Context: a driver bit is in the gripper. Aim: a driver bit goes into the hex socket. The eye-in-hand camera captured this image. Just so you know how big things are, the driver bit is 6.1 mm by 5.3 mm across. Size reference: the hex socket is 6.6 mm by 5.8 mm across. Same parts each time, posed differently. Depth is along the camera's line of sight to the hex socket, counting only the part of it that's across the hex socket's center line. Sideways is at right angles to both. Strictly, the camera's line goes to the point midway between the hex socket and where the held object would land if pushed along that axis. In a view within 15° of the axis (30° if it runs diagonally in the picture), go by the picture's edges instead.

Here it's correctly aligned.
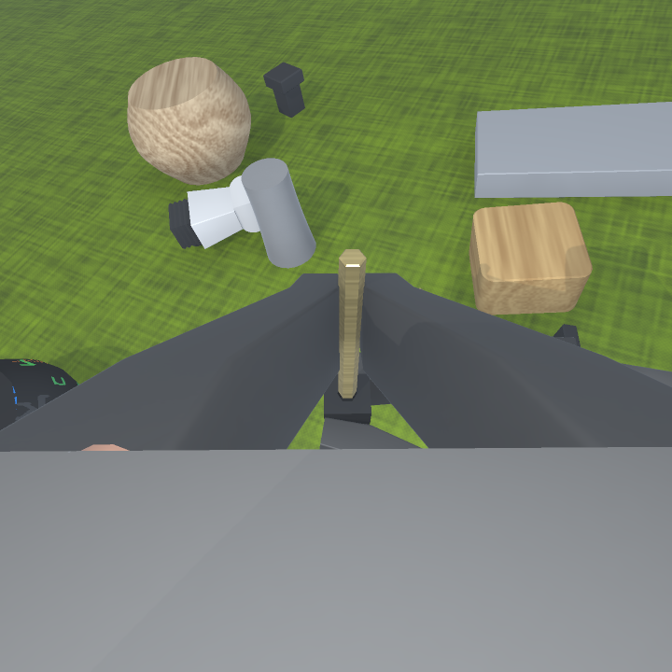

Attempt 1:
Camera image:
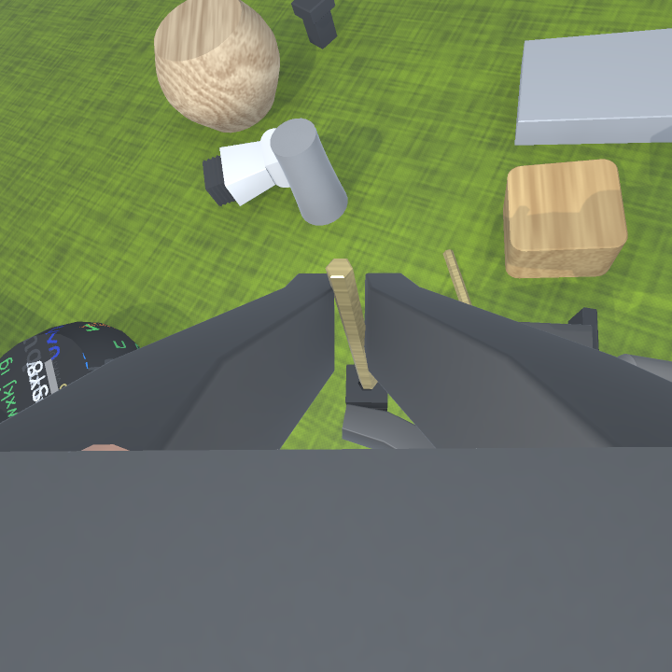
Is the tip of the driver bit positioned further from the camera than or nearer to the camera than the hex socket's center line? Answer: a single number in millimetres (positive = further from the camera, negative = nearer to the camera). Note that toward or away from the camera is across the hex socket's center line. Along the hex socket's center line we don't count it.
-4.5

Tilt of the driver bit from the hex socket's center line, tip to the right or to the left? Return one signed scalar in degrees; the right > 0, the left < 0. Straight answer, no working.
3.8

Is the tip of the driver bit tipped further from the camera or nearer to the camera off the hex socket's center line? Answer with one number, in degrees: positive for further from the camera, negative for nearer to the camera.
-6.4

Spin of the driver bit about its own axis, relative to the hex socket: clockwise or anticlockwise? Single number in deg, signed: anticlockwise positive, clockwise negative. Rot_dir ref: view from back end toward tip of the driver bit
-4.8
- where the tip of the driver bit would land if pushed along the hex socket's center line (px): (369, 394)

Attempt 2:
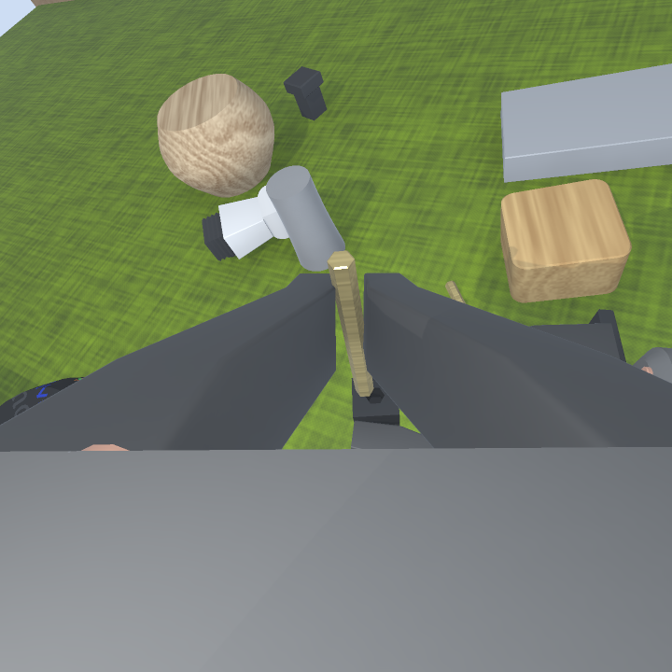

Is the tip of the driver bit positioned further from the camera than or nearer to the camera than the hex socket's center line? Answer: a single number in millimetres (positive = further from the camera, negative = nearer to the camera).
0.4

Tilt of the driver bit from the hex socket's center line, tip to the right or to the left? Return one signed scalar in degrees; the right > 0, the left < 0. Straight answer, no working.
0.2

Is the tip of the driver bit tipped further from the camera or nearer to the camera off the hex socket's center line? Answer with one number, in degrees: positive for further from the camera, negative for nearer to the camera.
0.0

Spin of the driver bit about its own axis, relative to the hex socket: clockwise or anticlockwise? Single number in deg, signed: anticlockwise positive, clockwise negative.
0.0
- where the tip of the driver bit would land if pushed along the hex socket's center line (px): (365, 395)

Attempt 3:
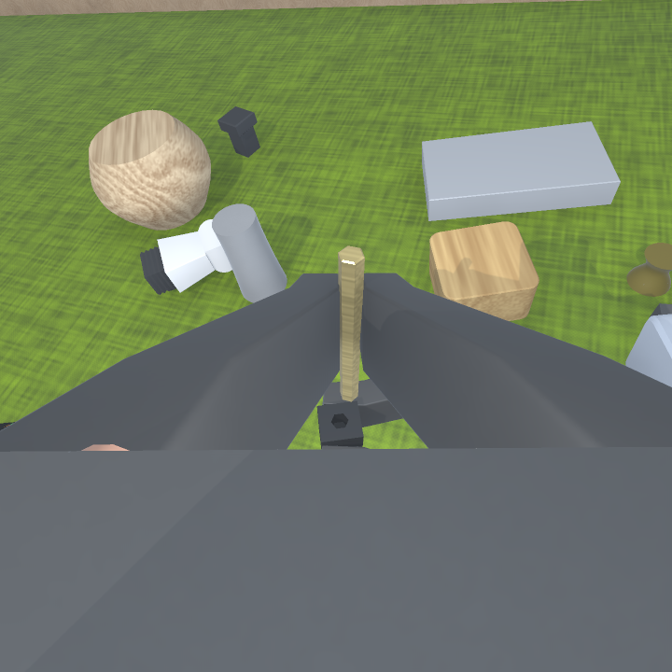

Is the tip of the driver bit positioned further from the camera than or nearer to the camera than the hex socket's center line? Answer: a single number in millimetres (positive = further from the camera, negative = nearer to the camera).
-1.1

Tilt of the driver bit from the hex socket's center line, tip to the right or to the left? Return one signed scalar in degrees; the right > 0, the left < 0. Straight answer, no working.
0.5

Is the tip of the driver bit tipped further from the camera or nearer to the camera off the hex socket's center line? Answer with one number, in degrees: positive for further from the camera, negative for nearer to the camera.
0.2

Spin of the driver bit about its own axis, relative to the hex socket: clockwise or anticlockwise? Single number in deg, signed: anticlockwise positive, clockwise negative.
-23.9
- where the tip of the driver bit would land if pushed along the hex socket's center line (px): (348, 423)

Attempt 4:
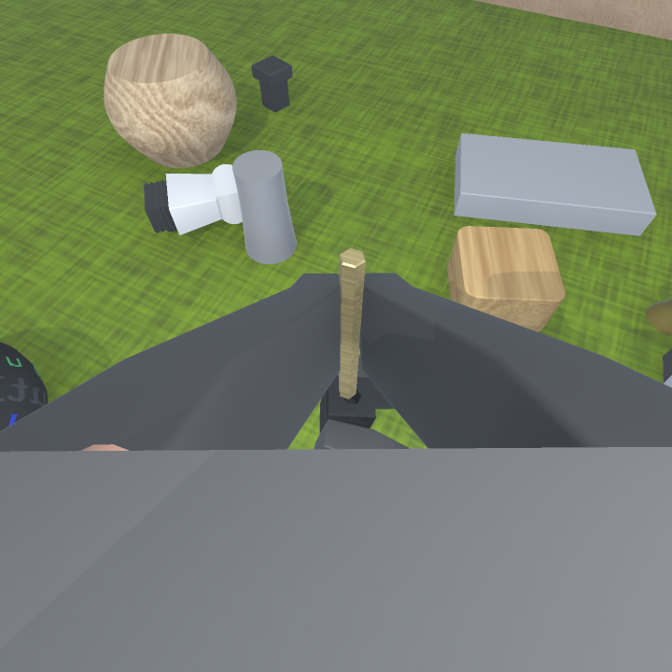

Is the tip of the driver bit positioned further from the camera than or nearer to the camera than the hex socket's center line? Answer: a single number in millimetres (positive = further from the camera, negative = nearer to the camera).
0.7

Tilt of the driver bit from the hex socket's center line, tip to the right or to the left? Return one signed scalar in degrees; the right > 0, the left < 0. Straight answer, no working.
8.4

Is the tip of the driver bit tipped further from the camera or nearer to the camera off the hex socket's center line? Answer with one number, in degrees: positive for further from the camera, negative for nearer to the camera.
3.7

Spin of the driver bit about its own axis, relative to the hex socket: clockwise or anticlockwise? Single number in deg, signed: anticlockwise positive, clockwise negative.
-21.5
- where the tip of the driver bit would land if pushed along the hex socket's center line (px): (347, 392)

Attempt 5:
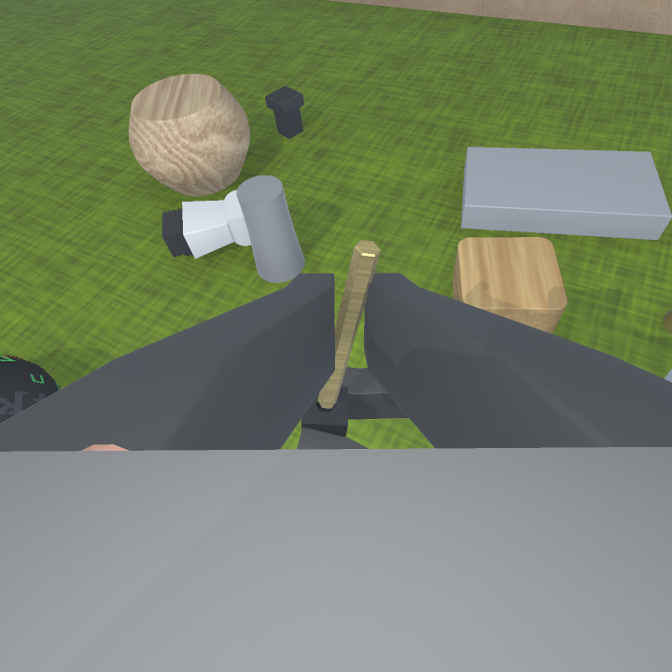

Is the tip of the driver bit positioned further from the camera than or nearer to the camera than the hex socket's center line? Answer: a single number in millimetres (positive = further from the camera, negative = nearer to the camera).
-3.3

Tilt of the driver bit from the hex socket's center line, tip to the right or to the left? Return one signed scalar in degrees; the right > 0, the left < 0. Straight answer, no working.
-5.1

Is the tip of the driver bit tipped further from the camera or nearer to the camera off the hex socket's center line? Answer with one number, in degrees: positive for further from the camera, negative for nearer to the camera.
-4.2

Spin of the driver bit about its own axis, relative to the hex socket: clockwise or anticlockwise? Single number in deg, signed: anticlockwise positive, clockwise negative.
1.9
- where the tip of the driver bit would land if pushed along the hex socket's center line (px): (325, 413)

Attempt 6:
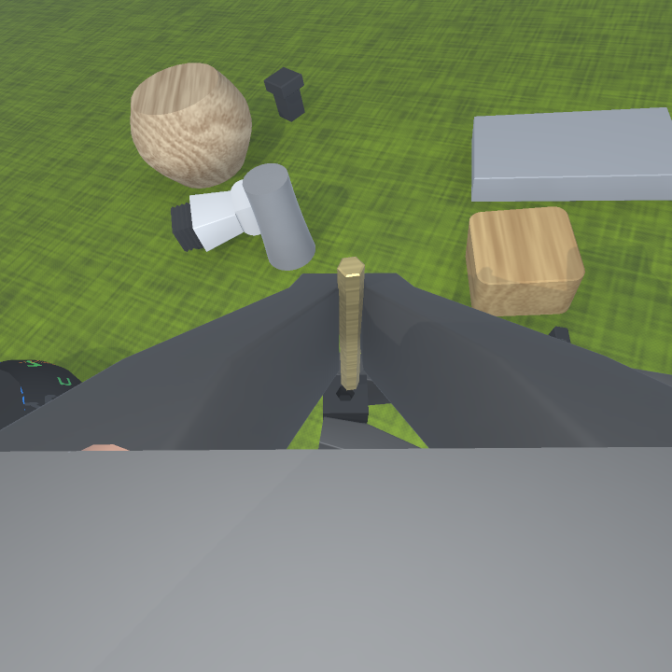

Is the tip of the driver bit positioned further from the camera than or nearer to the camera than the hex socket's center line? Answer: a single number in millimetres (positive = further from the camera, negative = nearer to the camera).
0.8

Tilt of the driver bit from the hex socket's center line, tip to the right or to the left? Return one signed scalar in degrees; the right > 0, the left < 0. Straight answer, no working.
1.0

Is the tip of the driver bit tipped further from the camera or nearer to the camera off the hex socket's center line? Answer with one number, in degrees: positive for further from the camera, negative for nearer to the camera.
4.9

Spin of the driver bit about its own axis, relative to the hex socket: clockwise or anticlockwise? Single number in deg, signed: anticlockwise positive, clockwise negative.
7.6
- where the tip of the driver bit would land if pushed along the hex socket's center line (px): (349, 391)

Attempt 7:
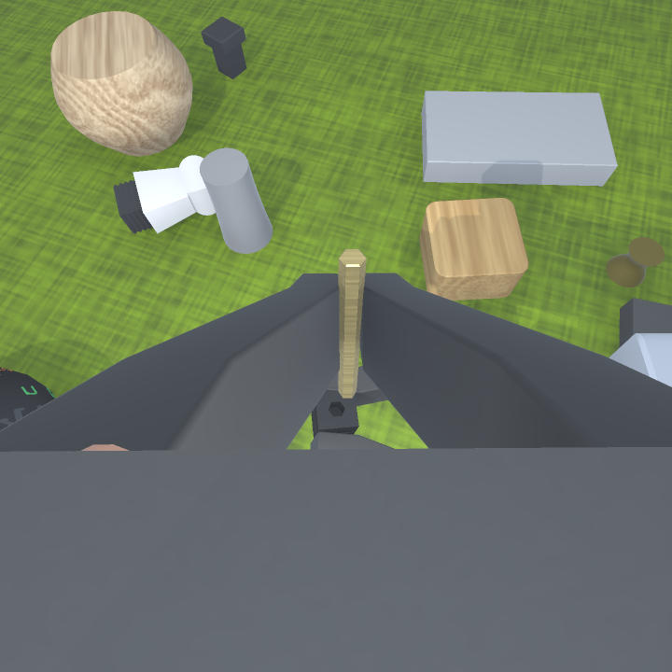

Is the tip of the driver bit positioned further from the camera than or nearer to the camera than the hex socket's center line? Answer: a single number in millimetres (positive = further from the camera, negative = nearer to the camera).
-1.2

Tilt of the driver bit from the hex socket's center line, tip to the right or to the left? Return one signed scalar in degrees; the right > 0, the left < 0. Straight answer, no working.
9.6

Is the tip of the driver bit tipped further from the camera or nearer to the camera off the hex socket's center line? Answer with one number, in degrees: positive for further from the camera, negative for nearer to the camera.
-5.1

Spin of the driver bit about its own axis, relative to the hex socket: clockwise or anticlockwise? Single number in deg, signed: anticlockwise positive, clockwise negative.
-6.9
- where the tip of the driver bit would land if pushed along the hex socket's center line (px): (337, 412)
